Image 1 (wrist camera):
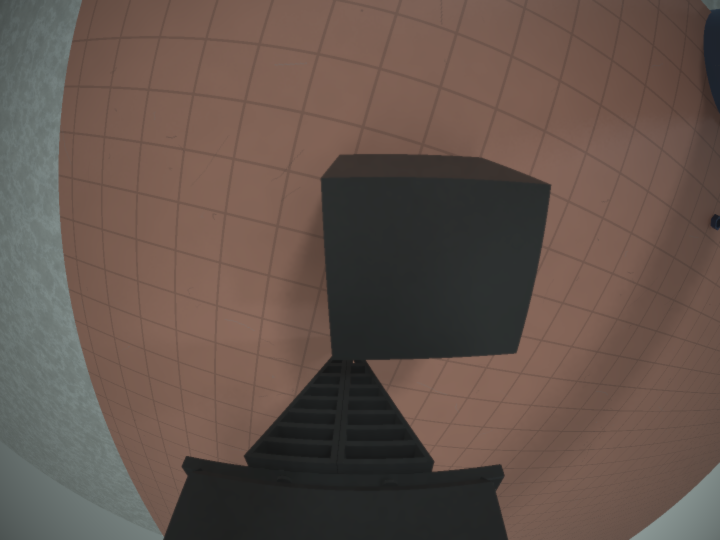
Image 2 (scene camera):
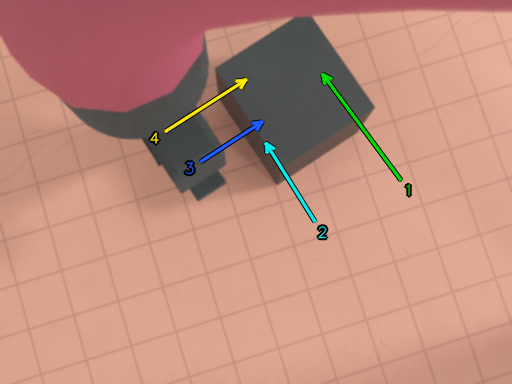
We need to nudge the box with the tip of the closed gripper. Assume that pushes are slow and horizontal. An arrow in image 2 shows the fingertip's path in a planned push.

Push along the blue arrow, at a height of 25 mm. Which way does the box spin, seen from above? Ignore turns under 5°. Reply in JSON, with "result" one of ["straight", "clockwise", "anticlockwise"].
{"result": "straight"}
